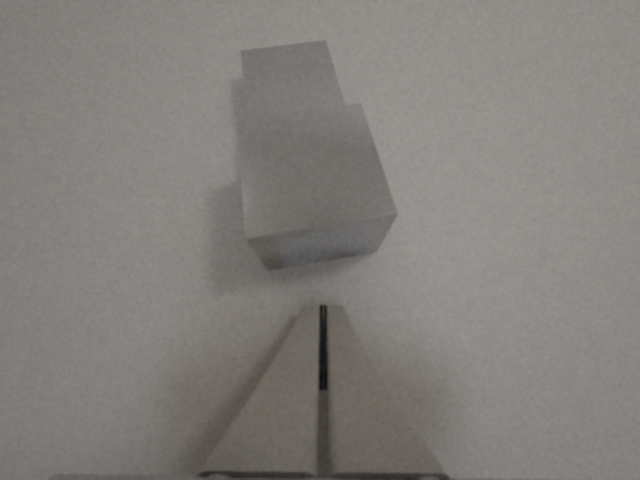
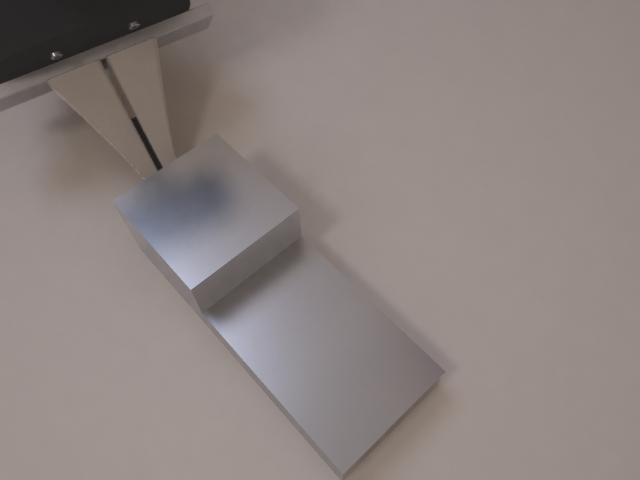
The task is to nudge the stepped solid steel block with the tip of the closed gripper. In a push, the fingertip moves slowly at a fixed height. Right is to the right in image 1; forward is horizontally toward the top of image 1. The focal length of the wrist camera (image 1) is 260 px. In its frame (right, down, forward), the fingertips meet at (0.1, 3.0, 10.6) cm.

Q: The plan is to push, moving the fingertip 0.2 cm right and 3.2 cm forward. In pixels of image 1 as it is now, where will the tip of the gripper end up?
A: (327, 241)

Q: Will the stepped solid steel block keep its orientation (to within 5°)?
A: Yes
